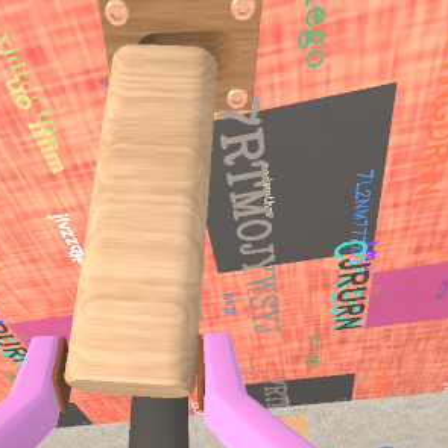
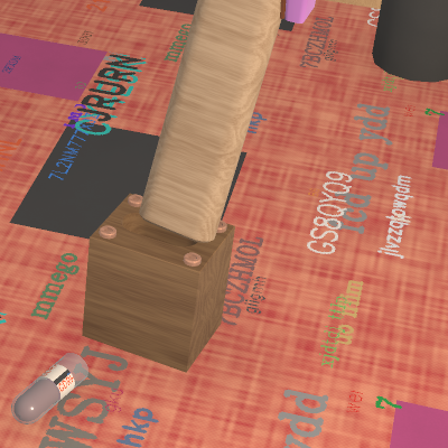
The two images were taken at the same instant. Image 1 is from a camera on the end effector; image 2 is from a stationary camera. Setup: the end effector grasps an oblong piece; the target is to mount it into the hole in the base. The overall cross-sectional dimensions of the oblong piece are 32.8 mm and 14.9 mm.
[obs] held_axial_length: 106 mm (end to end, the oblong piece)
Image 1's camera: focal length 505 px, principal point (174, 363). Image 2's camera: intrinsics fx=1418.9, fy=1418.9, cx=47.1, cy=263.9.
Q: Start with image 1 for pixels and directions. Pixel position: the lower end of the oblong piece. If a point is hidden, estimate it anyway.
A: (165, 63)

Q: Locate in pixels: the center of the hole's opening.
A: (186, 58)

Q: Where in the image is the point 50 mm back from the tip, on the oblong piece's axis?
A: (150, 198)

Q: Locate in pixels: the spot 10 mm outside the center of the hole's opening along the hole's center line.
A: (186, 75)

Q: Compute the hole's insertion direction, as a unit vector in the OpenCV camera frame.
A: [0.01, -0.86, 0.52]

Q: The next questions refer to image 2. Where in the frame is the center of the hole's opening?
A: (160, 229)

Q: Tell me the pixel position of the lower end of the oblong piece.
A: (176, 227)

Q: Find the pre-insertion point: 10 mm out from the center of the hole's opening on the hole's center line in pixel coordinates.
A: (162, 208)

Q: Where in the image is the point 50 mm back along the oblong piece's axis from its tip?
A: (209, 112)

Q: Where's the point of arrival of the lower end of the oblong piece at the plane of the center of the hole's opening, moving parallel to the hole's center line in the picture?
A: (175, 234)

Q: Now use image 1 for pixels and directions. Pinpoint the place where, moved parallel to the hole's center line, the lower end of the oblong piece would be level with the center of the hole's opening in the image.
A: (165, 57)

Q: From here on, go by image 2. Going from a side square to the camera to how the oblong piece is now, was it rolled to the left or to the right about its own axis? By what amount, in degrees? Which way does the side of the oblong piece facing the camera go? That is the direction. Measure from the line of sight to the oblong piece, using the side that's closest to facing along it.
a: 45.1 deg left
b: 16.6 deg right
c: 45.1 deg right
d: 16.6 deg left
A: d

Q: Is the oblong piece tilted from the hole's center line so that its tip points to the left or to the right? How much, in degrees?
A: left, 8.8 deg

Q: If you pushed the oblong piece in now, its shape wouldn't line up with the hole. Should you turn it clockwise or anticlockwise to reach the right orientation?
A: Turn it anticlockwise.

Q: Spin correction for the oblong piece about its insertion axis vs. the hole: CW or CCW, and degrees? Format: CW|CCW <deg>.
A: CCW 1.5

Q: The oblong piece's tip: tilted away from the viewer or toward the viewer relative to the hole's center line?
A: toward

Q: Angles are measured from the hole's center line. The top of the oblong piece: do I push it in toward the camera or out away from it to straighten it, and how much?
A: In toward the camera, 10.7 degrees

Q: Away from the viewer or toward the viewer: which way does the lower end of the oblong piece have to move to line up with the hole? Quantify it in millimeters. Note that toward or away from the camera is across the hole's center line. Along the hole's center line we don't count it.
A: away, 2.6 mm

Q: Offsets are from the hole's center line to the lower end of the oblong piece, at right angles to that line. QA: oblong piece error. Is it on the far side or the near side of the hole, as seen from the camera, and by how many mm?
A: Near side, 2.6 mm

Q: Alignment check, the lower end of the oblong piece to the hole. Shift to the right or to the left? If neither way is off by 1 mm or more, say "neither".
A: left

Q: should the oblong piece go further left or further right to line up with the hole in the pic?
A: further left

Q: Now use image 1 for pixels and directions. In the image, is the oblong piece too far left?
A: Yes

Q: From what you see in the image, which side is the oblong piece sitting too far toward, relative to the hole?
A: The left
